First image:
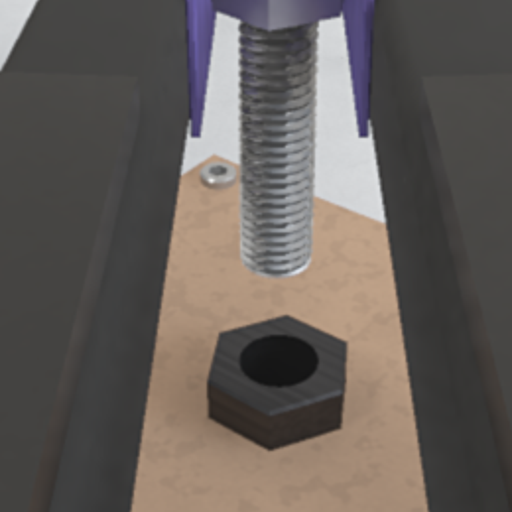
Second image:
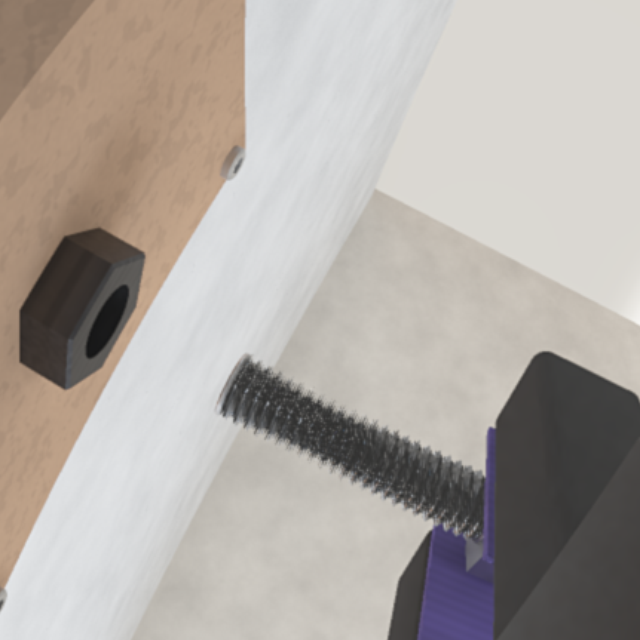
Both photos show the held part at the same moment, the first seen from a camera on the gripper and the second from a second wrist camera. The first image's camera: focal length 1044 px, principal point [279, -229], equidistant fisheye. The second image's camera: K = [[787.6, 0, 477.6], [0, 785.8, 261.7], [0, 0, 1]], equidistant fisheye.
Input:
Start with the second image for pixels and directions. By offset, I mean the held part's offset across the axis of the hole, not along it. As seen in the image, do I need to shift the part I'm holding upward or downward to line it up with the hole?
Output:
downward
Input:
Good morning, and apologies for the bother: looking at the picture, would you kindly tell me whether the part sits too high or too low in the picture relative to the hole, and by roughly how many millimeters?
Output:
Too high, by 0.6 mm
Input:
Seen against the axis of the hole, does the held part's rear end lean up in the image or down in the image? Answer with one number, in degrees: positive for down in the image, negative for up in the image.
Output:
+1
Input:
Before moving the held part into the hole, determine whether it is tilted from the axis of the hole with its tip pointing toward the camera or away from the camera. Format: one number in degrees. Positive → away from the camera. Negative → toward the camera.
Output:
0
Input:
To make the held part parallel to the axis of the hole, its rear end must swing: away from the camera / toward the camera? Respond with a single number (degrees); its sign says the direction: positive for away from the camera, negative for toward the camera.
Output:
0
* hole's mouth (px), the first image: [278, 360]
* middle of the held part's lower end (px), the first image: [276, 258]
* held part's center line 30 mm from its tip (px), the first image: [278, 17]
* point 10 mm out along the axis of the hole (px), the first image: [279, 298]
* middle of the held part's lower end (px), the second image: [230, 382]
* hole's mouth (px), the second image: [107, 321]
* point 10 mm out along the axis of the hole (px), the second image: [184, 364]
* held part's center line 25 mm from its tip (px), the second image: [434, 486]
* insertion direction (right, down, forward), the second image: [-0.89, -0.46, -0.09]
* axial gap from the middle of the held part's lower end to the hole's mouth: 15.4 mm
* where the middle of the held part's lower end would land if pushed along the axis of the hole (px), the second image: [111, 317]
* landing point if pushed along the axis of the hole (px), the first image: [276, 356]
